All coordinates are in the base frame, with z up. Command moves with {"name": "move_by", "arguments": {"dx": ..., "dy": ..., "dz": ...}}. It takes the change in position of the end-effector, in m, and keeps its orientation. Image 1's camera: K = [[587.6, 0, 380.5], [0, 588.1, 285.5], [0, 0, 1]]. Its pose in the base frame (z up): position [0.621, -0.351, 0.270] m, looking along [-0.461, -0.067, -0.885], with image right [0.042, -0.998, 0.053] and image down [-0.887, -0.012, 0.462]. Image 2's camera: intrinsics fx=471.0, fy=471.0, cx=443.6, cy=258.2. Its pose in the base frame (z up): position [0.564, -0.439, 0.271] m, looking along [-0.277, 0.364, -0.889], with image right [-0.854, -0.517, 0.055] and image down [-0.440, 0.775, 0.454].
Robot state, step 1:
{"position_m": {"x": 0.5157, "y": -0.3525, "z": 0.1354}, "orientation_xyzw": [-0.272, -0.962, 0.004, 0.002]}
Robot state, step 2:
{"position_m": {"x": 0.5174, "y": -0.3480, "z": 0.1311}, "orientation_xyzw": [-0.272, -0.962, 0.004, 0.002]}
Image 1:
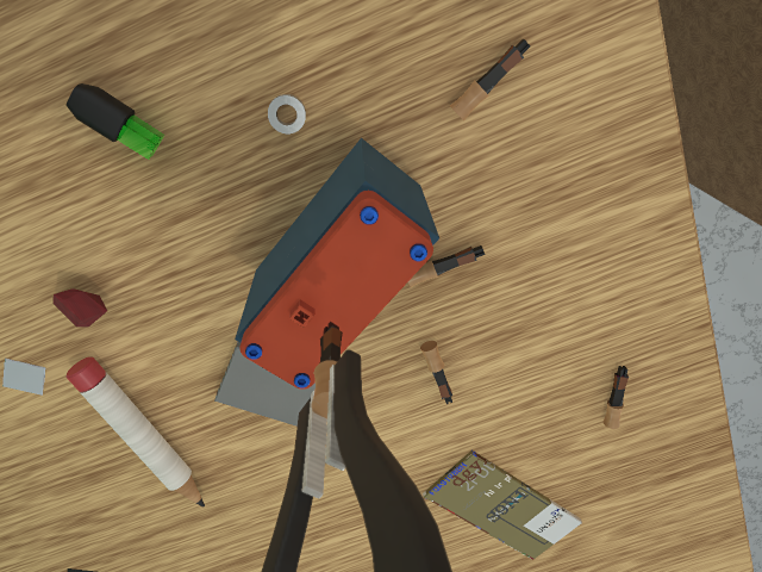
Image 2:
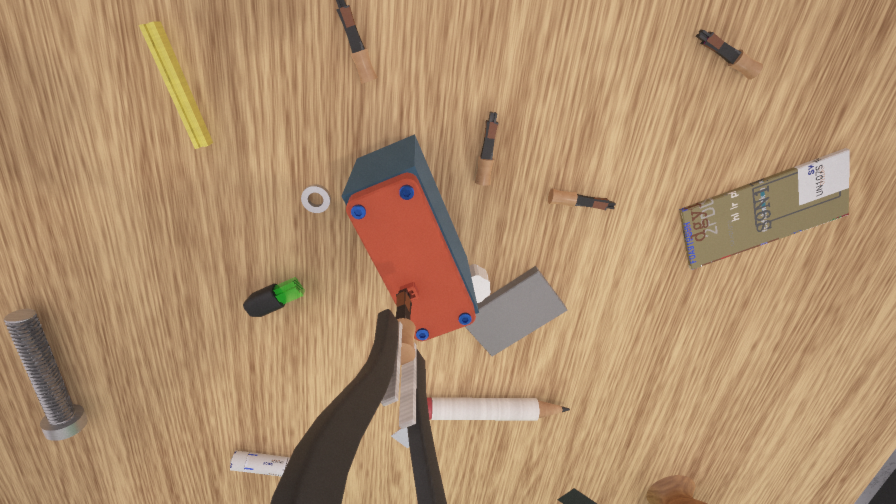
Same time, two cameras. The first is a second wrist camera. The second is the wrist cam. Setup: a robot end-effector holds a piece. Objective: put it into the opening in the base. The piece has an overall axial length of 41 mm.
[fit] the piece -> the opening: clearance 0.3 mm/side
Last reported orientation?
[-0.272, -0.962, 0.004, 0.002]
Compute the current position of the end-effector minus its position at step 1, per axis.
{"x": 0.0017, "y": 0.0045, "z": -0.0043}
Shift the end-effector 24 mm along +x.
{"name": "move_by", "arguments": {"dx": 0.0240, "dy": 0.0000, "dz": 0.0000}}
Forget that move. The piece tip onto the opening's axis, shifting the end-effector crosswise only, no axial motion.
{"name": "move_by", "arguments": {"dx": -0.0089, "dy": 0.0116, "dz": 0.0000}}
